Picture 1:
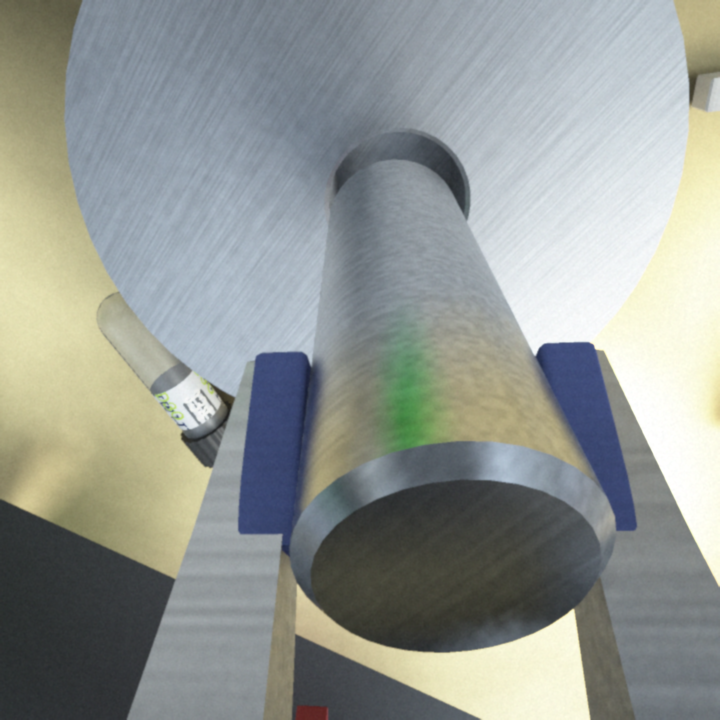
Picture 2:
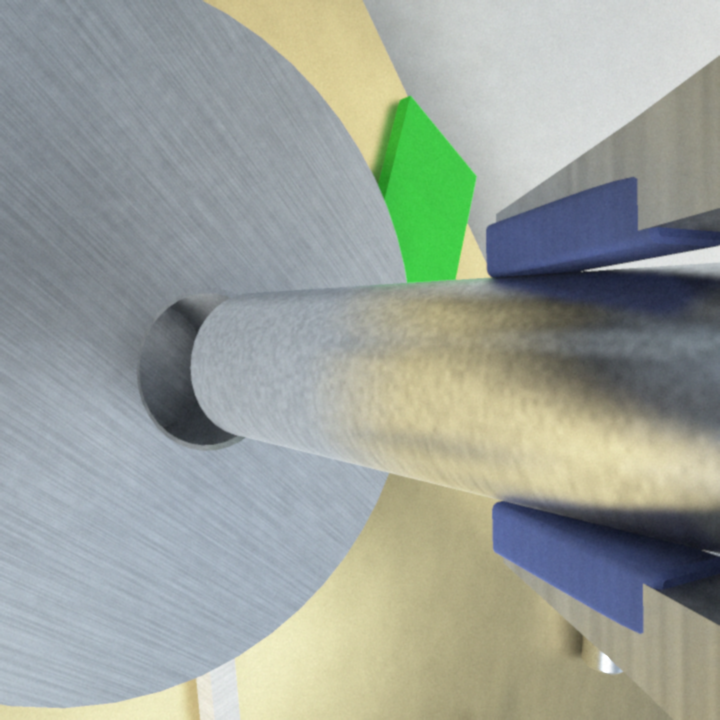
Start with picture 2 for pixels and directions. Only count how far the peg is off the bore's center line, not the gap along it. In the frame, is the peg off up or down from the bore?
up
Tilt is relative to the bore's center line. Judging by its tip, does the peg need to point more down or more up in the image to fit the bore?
down
